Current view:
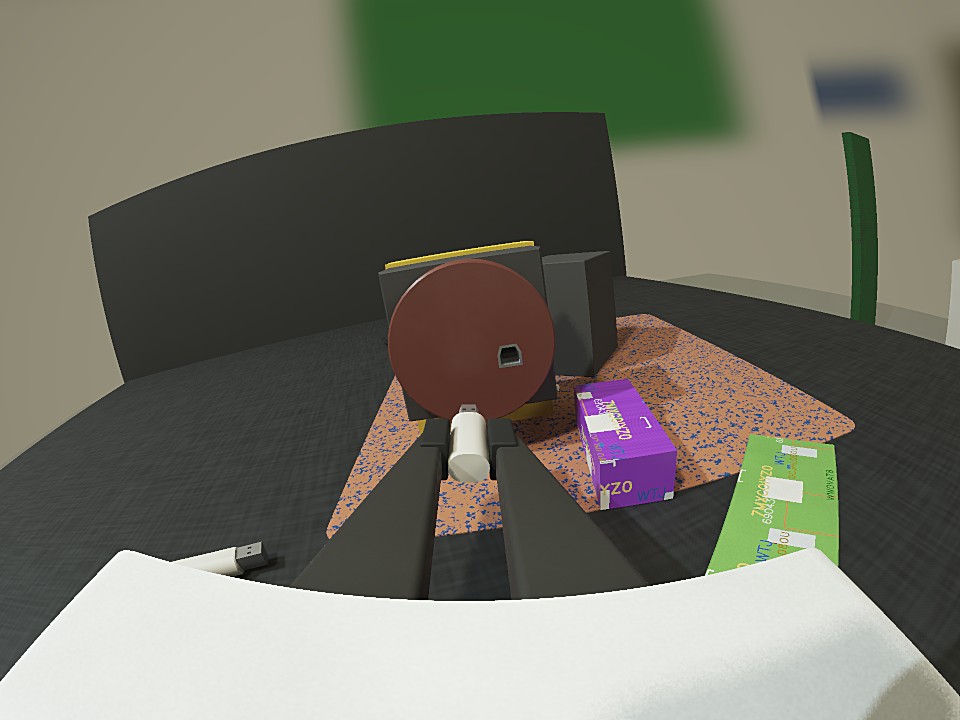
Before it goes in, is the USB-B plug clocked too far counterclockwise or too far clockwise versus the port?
clockwise
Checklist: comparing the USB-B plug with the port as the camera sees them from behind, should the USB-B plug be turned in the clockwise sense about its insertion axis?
No
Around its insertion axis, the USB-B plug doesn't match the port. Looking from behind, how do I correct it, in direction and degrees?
Counter-clockwise by 9°
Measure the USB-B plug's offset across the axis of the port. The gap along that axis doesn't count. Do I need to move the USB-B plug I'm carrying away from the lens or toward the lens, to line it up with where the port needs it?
I need to move it toward the lens.
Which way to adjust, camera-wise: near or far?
Near.
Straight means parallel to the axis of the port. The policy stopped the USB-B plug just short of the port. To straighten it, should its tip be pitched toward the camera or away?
Its tip should be pitched toward the camera.
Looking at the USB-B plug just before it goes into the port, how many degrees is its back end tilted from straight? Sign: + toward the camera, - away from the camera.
+3°
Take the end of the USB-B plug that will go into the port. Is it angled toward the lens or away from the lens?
Away from the lens
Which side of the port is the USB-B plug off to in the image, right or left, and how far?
Left, 21.3 mm
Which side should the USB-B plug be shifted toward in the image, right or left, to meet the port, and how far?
Right, 21.3 mm
